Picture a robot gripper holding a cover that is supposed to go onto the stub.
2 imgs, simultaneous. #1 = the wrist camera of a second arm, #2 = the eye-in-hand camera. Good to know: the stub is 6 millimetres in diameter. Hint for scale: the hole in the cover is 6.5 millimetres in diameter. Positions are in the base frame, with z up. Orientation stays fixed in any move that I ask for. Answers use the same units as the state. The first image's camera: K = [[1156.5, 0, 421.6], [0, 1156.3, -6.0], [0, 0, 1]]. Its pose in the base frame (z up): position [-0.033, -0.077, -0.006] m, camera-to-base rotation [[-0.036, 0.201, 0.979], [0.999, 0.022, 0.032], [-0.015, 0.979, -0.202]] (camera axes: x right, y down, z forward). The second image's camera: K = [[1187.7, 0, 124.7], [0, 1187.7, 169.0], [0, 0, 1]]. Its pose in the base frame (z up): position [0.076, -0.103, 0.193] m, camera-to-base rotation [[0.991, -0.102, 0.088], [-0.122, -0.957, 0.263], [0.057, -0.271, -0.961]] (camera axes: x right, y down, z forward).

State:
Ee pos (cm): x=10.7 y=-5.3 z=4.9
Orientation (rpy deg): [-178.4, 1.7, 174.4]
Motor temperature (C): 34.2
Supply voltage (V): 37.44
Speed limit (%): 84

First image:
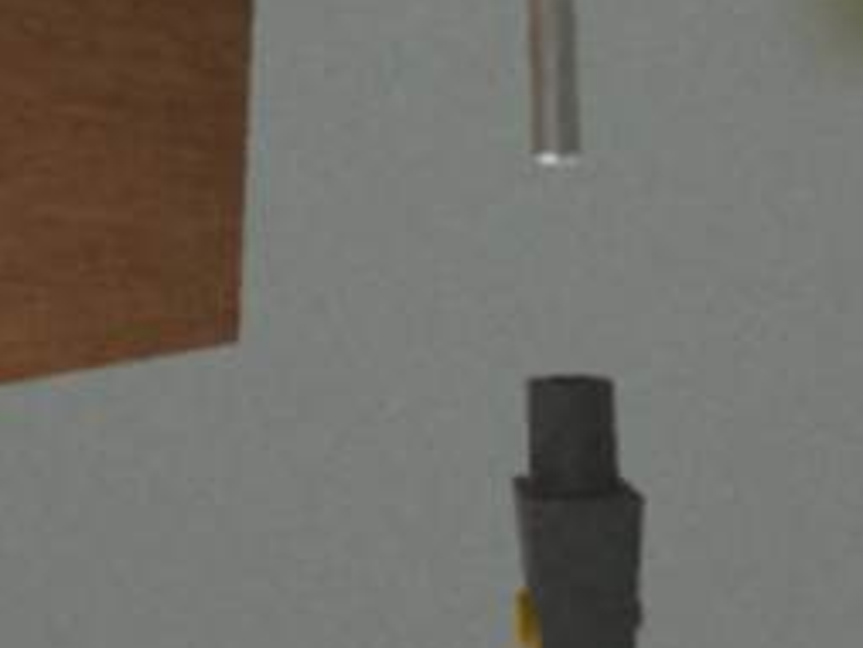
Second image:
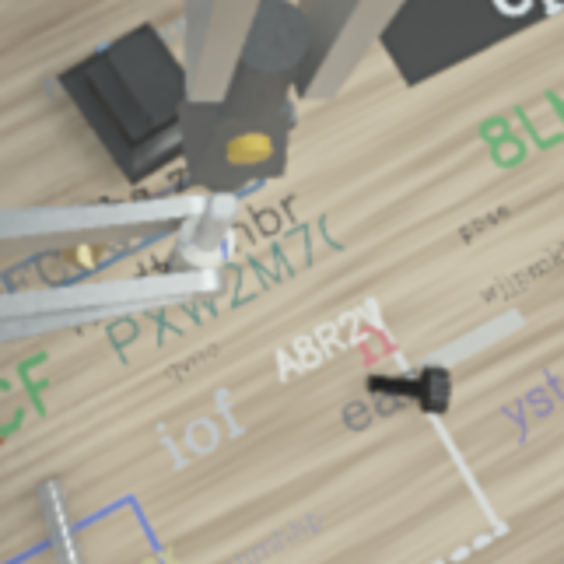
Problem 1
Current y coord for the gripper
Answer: -5.3 cm
